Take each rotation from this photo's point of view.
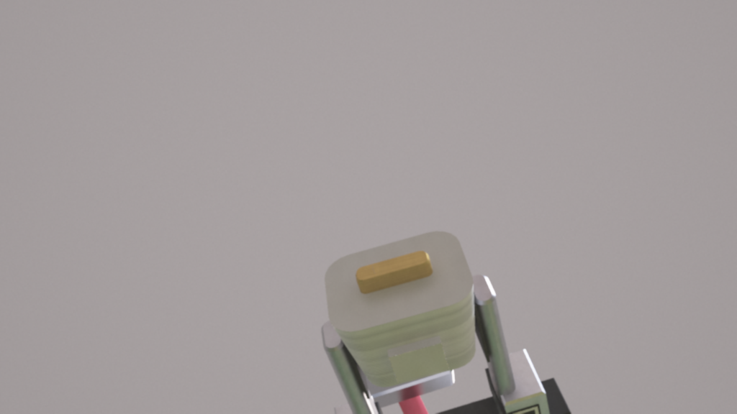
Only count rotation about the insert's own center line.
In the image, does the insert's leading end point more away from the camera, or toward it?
toward
